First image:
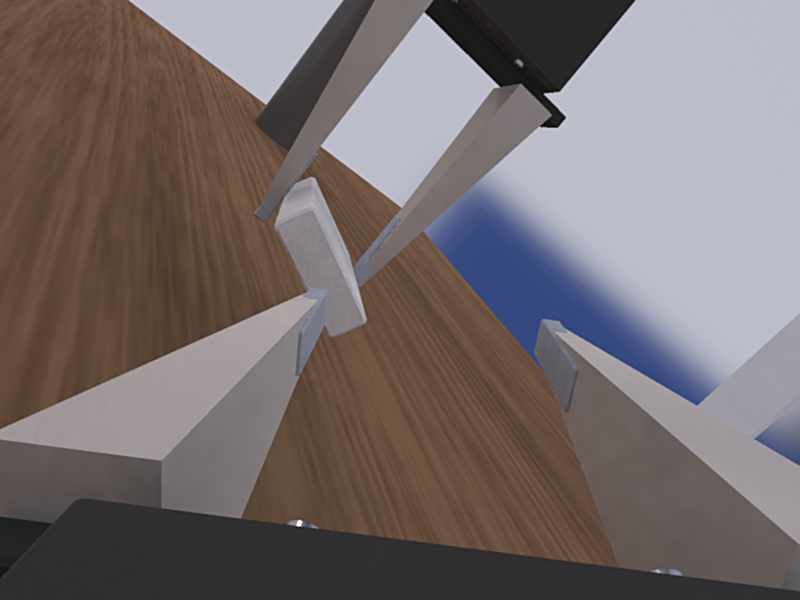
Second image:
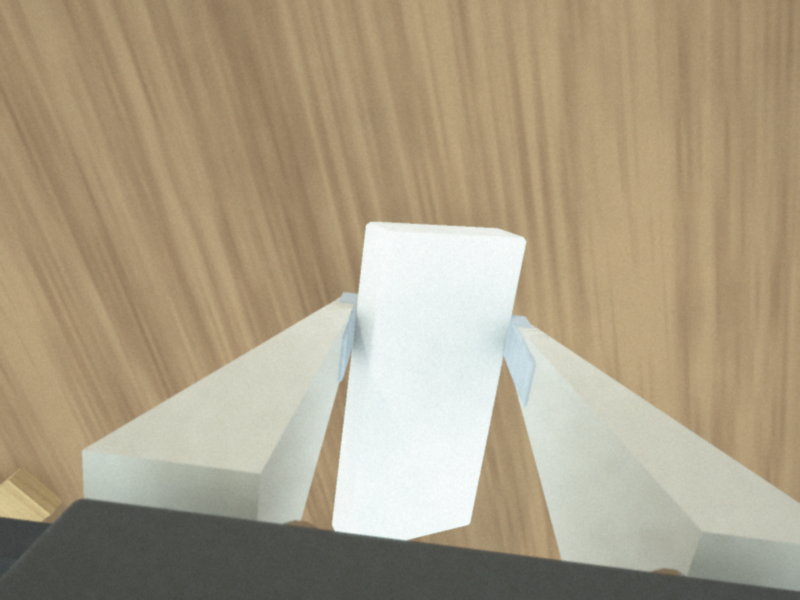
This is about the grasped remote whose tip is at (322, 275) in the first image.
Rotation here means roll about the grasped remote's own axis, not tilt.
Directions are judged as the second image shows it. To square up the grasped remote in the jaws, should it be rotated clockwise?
yes

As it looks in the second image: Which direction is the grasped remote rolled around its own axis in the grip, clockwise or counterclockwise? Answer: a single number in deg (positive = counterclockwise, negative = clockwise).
28
